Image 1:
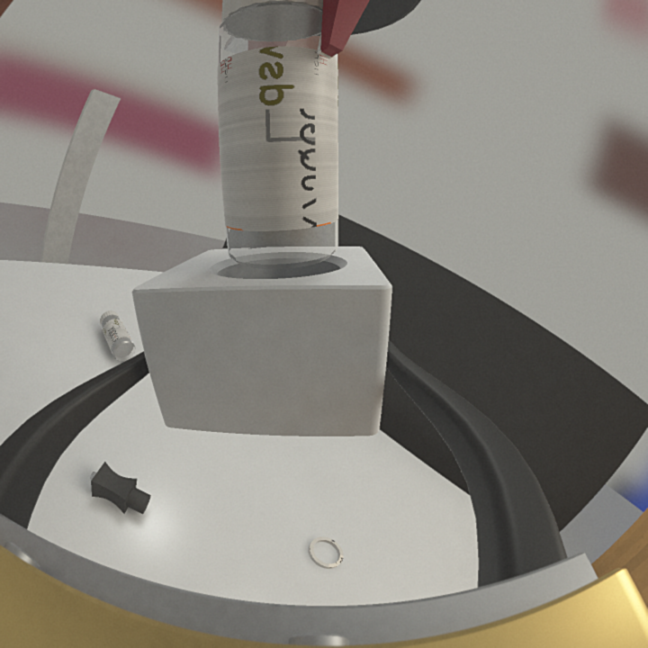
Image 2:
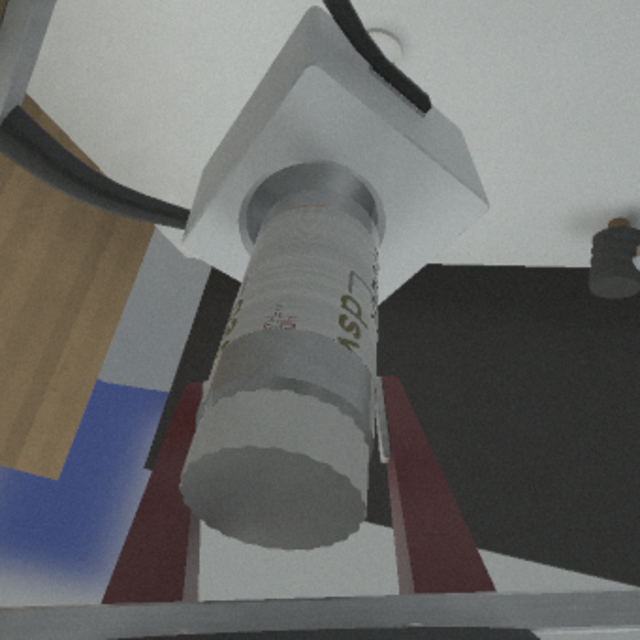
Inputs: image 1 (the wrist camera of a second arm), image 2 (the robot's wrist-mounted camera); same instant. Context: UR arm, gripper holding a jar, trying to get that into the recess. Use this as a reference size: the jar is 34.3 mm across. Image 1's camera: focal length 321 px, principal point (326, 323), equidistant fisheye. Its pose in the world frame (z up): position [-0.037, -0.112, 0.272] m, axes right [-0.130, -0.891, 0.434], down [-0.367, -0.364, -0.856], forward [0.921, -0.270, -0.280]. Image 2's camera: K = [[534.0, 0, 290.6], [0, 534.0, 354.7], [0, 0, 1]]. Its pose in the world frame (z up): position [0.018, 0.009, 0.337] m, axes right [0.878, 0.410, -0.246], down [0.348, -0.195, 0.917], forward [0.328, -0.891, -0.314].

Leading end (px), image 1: (283, 253)
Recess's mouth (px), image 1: (278, 262)
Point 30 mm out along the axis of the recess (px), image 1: (276, 164)
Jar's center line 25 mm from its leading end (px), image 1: (279, 174)
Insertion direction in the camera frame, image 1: [0.00, 0.93, 0.37]
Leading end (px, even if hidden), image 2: (319, 242)
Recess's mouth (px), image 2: (311, 228)
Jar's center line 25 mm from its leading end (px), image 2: (309, 293)
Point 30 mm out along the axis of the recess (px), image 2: (309, 298)
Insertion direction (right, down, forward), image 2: [0.04, -0.74, 0.67]
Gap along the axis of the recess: 2 mm
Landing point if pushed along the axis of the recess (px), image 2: (319, 237)
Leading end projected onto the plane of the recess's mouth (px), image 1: (283, 260)

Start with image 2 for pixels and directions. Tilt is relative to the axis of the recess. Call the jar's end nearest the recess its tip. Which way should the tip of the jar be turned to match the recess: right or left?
Left

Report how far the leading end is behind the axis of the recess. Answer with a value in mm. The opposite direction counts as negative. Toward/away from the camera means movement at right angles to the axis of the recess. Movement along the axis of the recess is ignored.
3

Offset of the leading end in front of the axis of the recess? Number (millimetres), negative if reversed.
-3

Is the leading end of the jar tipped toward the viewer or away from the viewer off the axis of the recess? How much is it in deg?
4 deg away

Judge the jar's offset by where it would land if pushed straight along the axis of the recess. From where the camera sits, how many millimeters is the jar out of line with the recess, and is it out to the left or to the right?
2 mm, to the right

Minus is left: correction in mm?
-2 mm

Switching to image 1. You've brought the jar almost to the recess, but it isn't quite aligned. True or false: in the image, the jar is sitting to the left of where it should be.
False

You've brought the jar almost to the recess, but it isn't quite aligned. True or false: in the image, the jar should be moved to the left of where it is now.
True

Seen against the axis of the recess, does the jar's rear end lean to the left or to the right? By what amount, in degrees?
1 deg left
